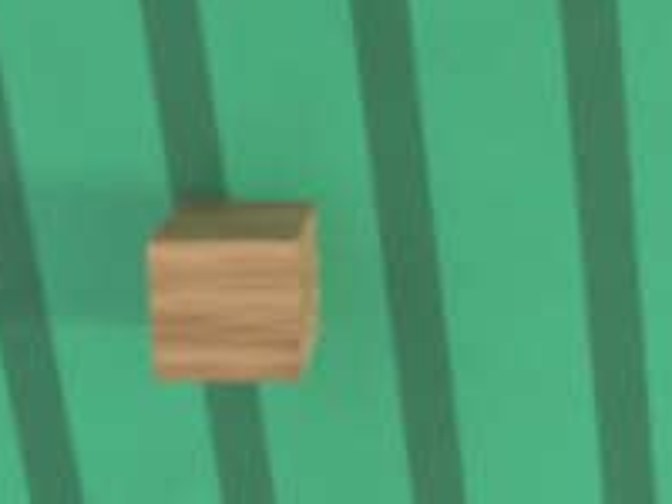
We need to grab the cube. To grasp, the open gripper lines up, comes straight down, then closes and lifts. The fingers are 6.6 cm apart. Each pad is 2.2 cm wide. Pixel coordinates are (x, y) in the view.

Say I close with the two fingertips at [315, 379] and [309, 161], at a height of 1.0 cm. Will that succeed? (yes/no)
yes
